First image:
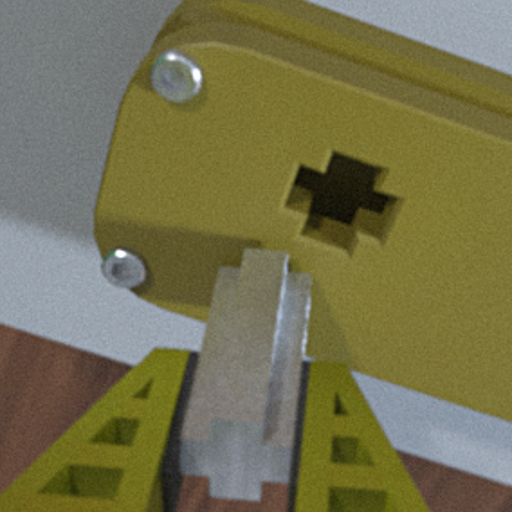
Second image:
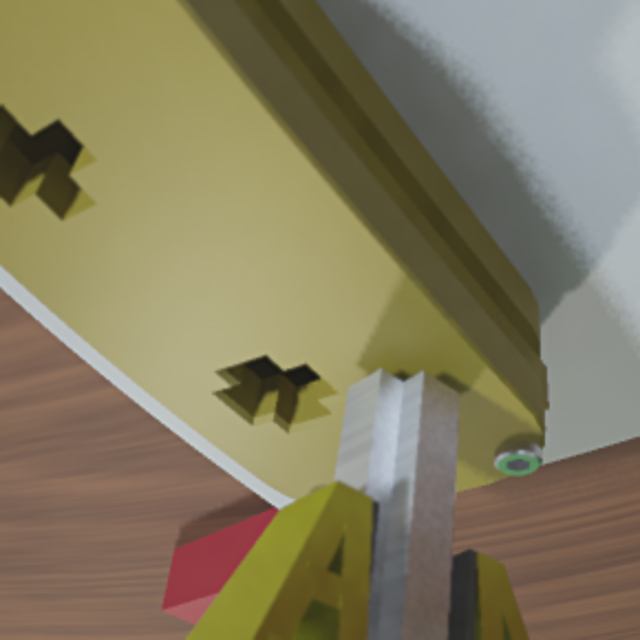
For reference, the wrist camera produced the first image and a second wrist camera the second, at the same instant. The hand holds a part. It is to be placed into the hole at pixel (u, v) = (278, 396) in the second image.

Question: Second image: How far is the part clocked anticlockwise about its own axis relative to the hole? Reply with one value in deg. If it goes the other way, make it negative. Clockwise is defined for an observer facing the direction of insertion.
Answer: 15
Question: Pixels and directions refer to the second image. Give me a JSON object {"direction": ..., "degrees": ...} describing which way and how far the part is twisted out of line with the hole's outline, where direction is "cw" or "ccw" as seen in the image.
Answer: {"direction": "ccw", "degrees": 15}
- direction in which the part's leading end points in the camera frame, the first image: [0.06, -0.59, 0.80]
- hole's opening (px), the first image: [339, 205]
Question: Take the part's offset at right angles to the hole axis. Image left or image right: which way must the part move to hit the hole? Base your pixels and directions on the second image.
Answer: Image left
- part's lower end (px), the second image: [404, 403]
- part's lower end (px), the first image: [264, 287]
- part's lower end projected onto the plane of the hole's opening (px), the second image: [405, 390]
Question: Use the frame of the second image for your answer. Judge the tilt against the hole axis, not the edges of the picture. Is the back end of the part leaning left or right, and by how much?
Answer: Left, 2°
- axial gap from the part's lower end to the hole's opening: 1.7 mm
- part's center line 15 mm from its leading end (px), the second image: [392, 525]
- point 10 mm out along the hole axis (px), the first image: [332, 252]
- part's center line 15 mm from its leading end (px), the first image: [251, 366]
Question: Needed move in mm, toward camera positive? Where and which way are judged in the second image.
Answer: -4.7 mm
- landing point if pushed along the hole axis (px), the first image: [266, 278]
